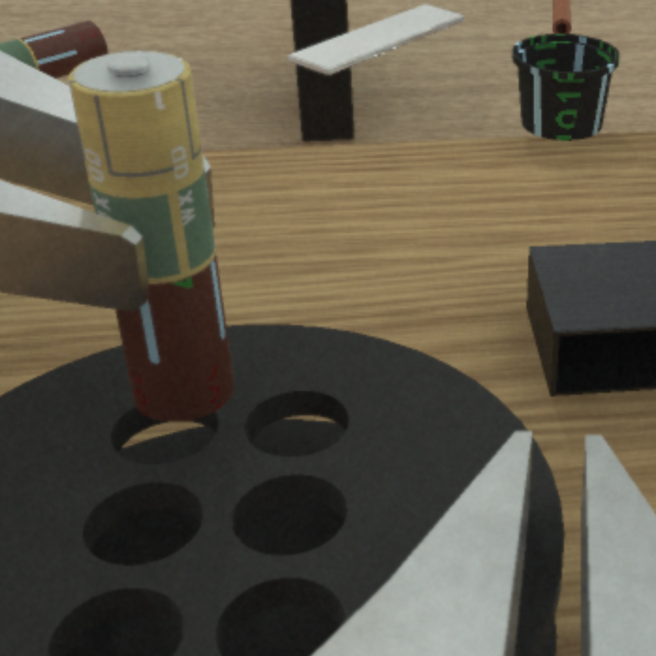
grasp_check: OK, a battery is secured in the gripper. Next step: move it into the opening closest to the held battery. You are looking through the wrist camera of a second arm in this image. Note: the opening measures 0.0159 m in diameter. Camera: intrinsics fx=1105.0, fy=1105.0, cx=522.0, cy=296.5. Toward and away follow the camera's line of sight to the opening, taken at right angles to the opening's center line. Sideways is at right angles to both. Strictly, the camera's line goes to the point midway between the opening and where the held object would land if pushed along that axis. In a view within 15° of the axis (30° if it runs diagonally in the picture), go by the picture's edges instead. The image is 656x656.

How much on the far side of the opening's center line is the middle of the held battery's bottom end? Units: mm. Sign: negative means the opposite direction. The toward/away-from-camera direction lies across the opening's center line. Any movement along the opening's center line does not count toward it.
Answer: -3.0
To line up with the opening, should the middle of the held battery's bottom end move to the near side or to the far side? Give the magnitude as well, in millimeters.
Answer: Far side, 3.0 mm
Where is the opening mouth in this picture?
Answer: (165, 429)
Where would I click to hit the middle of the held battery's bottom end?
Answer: (184, 392)
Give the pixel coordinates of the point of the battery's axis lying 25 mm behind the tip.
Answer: (159, 246)
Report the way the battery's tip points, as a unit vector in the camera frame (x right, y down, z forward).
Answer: [-0.03, 0.84, 0.55]
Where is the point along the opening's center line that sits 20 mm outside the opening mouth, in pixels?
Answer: (145, 320)
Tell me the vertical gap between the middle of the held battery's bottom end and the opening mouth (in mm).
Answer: 8.4 mm
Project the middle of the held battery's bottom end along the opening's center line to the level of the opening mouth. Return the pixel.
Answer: (192, 436)
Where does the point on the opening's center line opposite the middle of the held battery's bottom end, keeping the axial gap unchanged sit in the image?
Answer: (157, 385)
